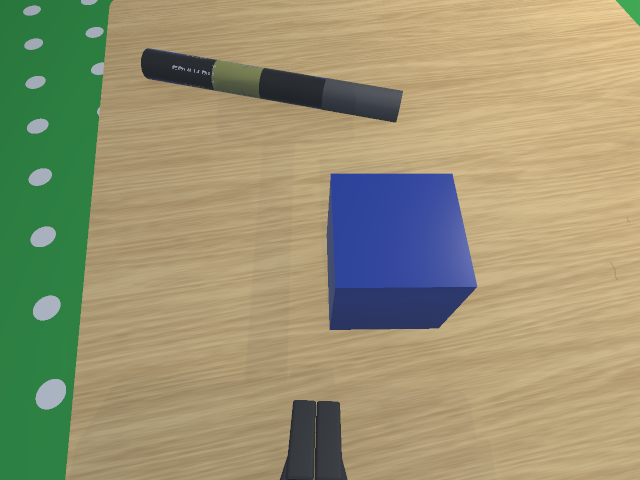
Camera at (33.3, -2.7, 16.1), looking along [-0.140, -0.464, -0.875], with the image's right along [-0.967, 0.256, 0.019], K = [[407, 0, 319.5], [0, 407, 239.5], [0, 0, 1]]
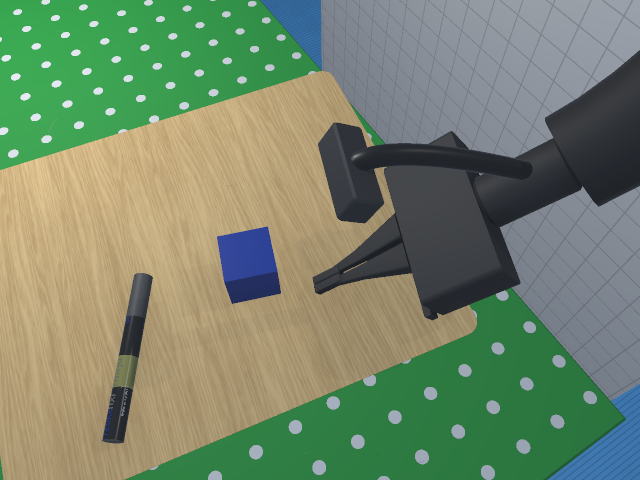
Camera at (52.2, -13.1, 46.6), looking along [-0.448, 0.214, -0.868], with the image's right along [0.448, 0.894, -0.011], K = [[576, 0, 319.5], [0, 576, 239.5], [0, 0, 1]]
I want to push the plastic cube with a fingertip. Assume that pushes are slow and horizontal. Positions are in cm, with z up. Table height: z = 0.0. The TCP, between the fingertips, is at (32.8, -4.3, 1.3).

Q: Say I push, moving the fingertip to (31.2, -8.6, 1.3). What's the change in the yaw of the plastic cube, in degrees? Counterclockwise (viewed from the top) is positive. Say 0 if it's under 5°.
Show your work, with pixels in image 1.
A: The push goes from (316, 408) to (326, 282).
In image 1, it goes mostly up.
The center of mass is at (387, 255). Projected to the push's height, it's at (384, 265).
The push's line passes left of the center of mass.
Pushing up, left of the center of mass, turns it clockwise.
Answer: -20

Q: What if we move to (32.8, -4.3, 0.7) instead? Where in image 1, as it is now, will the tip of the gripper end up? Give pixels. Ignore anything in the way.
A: (316, 410)

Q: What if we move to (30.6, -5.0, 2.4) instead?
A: (376, 363)
